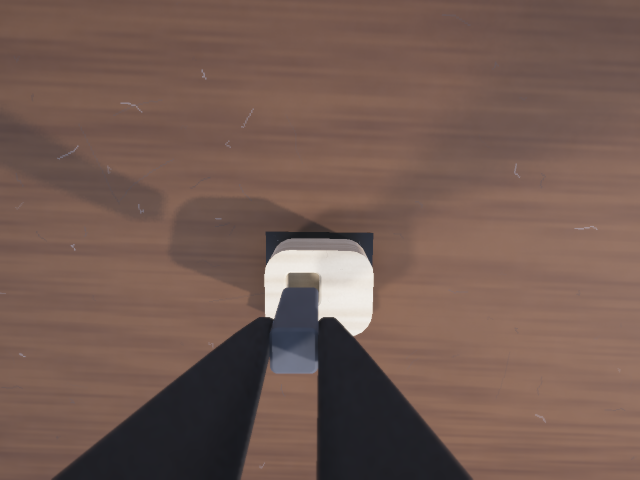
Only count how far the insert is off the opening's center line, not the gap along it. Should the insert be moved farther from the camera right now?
No
